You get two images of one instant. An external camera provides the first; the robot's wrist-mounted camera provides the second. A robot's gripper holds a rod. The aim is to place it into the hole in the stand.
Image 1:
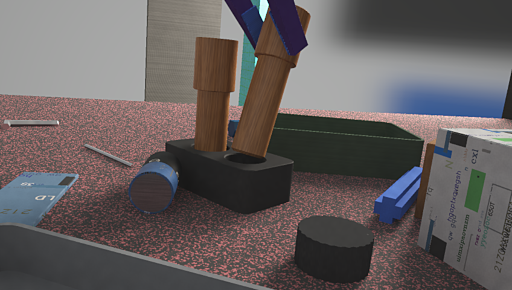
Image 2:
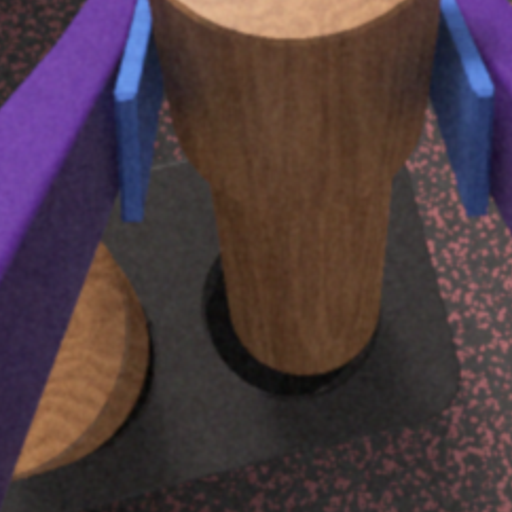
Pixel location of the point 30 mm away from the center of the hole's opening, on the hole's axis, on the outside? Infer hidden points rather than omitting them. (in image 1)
(249, 113)
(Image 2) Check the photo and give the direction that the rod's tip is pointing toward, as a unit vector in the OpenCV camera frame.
[0.02, 0.52, 0.85]
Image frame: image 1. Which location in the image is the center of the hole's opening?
(245, 158)
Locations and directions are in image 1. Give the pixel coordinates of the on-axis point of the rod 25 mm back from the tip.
(257, 118)
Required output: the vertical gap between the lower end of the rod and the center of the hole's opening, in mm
3.1
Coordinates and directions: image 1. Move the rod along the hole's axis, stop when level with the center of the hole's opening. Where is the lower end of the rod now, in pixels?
(246, 158)
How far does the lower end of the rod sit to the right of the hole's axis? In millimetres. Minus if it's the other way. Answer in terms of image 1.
+1.1
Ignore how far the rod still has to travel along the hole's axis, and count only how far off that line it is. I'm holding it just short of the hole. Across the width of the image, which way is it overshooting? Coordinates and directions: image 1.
To the right.
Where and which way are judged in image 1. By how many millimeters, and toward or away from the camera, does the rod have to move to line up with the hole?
1.6 mm away from the camera.
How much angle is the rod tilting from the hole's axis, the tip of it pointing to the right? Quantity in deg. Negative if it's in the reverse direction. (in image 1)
-11.7
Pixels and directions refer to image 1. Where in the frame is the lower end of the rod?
(247, 154)
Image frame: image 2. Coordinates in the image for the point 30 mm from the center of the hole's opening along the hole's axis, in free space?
(303, 289)
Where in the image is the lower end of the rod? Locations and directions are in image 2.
(304, 305)
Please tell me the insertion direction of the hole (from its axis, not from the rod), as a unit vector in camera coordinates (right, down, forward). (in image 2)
[-0.05, 0.26, 0.97]
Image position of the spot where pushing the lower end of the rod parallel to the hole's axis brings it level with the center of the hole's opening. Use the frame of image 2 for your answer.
(303, 307)
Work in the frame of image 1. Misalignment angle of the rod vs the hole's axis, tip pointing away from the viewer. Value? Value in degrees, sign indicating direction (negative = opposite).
-12.6
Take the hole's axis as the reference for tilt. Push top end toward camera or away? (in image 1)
toward
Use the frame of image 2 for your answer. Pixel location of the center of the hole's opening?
(291, 307)
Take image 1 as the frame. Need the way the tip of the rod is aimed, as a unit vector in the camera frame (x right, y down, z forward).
[-0.28, 0.96, -0.01]
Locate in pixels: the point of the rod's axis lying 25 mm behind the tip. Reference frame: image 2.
(302, 240)
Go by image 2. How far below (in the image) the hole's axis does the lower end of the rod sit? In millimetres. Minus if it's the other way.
0.0
